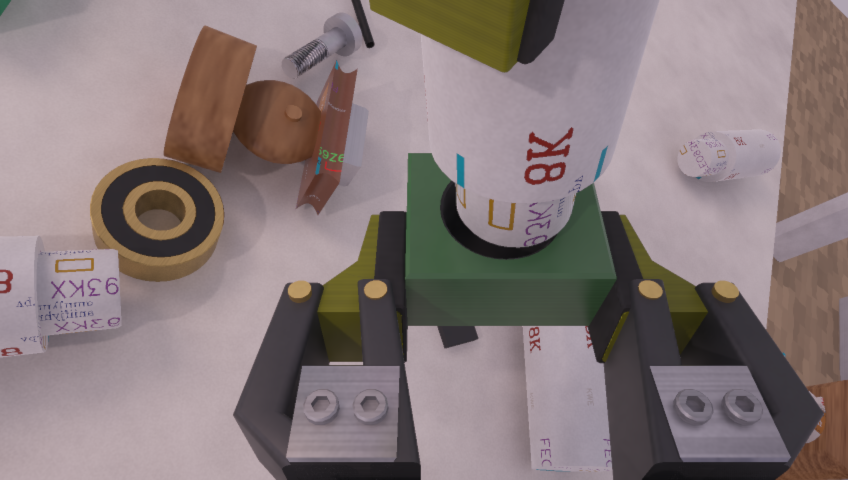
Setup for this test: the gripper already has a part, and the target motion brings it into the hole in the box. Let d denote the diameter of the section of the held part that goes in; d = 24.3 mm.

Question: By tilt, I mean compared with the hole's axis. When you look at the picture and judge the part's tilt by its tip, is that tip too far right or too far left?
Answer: The tip is too far right.

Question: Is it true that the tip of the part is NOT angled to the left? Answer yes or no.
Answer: yes

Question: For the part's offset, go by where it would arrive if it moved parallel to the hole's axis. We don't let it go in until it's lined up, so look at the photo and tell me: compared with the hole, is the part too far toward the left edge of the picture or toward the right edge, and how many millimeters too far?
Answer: Toward the right edge, 2.4 mm

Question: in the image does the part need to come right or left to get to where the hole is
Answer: left

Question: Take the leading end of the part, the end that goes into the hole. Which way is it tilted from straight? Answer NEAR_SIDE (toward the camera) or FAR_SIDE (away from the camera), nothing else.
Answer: NEAR_SIDE

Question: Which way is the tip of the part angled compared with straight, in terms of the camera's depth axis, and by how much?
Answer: Toward the camera, 2°

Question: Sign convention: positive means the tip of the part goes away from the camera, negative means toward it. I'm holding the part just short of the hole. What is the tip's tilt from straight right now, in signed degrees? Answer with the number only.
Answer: -2
